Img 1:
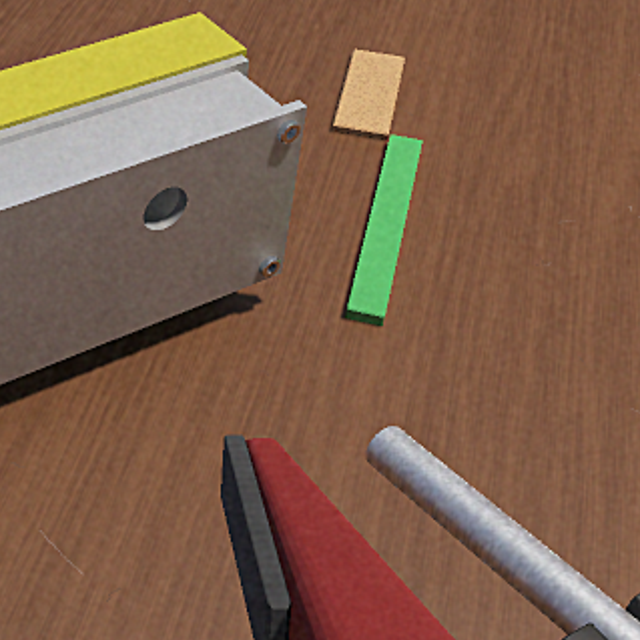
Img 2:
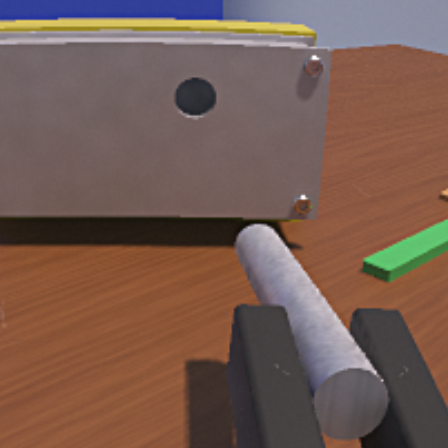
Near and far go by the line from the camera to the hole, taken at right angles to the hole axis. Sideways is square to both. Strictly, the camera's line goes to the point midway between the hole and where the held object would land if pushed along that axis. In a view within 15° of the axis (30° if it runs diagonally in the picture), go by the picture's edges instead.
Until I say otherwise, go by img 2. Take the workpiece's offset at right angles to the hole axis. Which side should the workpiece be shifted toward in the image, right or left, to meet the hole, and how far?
Left, 2.2 mm
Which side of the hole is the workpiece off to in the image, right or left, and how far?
Right, 2.2 mm
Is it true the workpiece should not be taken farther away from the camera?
Yes
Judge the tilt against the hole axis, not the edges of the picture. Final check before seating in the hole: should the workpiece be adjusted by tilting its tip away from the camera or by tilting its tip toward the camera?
It should be adjusted by tilting its tip 8° toward the camera.
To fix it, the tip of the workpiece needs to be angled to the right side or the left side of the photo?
It needs to be angled to the right side.
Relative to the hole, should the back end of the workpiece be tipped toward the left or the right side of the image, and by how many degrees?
Toward the left side, 3 degrees
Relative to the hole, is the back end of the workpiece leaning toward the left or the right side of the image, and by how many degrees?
Toward the right side, 3 degrees
